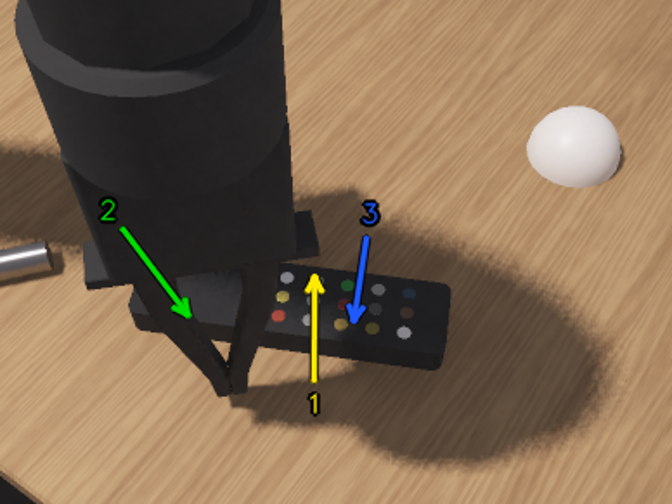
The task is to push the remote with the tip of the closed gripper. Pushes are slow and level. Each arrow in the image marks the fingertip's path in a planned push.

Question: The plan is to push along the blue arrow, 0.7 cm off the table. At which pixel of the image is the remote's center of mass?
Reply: (291, 307)

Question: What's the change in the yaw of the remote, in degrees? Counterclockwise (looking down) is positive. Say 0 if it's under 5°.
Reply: -19
